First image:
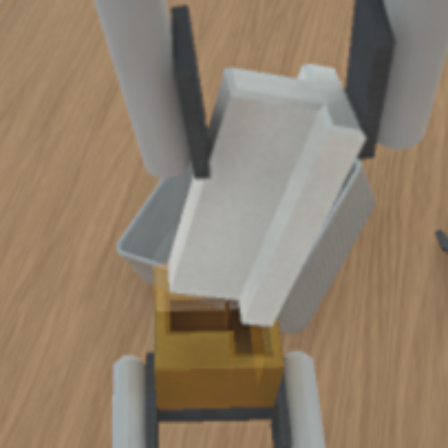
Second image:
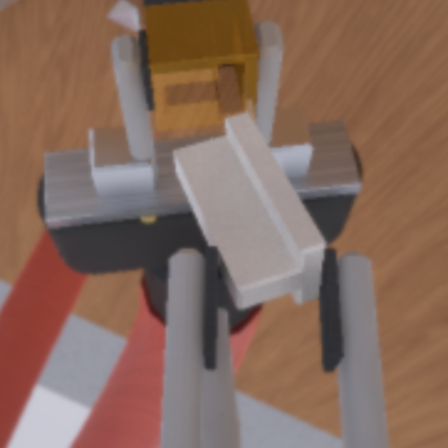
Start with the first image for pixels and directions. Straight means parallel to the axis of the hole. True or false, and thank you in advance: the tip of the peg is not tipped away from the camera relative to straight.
True
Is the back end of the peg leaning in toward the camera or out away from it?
away
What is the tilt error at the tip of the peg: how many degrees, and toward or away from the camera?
11° toward the camera
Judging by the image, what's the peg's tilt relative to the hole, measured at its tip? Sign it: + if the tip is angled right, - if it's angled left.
-11°
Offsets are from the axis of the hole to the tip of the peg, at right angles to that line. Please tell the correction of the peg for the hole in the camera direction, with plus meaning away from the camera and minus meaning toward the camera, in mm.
+2.6 mm
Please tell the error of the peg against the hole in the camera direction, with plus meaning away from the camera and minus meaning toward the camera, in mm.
-2.6 mm
